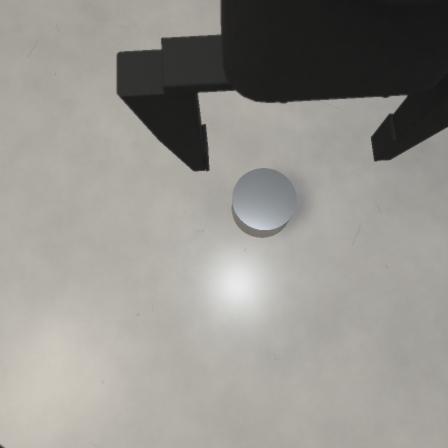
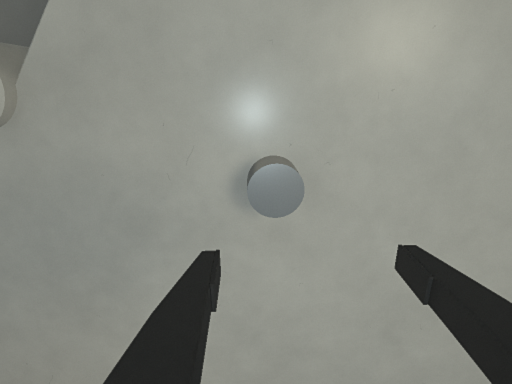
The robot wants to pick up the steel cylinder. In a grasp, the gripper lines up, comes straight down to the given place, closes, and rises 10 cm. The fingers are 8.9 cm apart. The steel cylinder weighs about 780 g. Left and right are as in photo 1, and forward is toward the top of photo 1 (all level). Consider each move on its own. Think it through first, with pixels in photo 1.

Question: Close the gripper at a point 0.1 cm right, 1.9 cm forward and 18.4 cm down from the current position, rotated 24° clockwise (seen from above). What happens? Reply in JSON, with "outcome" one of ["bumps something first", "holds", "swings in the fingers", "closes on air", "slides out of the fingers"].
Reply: Open fingertips: (220, 191) and (307, 223)
Their height above the table: 1.5 cm
Way in: clear.
The fingers overlap it by 2.1 cm from their tips.
Width at the pads: 5.9 cm
Once gripped, the pads press on it head-on.
Weight: about 780 g
Center of mass: (262, 203), 0.3 cm horizontally from the middle of where it's gripped
The pads can hold that.
Answer: {"outcome": "holds"}

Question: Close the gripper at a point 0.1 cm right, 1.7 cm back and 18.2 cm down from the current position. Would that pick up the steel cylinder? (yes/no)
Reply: Open fingertips: (217, 246) and (311, 241)
Their height above the table: 1.7 cm
Way in: clear.
Between the pads: nothing. They close 0.2 cm to the side of it.
Answer: no

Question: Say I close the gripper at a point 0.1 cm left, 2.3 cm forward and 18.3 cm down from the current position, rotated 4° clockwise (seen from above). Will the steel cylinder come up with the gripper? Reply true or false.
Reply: Open fingertips: (215, 203) and (307, 204)
Their height above the table: 1.6 cm
Way in: clear.
The fingers overlap it by 2.0 cm from their tips.
Width at the pads: 5.9 cm
Once gripped, the pads press on it head-on.
Weight: about 780 g
Center of mass: (262, 203), 0.1 cm horizontally from the middle of where it's gripped
The pads can hold that.
Answer: true
